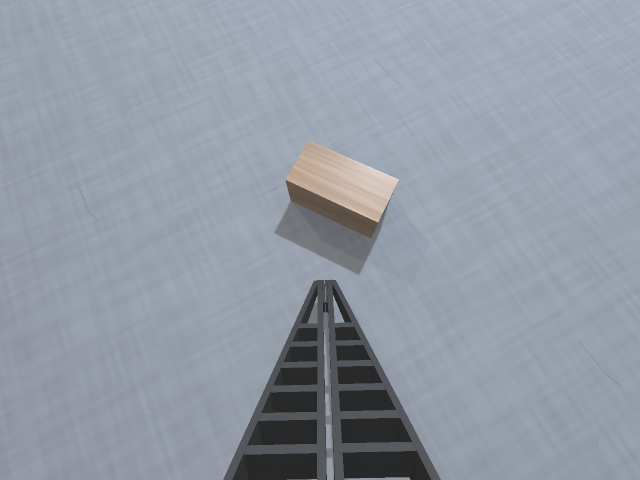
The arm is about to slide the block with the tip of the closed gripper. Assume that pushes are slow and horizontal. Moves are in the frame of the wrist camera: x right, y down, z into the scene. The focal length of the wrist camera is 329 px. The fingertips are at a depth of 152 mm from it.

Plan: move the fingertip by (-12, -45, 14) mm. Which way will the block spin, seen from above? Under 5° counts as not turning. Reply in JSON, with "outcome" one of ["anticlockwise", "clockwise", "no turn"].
{"outcome": "clockwise"}

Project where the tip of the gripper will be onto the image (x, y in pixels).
(300, 191)

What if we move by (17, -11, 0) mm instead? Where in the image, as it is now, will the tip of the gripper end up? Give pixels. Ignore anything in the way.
(362, 261)

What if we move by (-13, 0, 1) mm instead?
(295, 285)

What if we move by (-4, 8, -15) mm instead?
(315, 308)

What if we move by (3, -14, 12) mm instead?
(330, 252)

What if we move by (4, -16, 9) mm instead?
(333, 250)
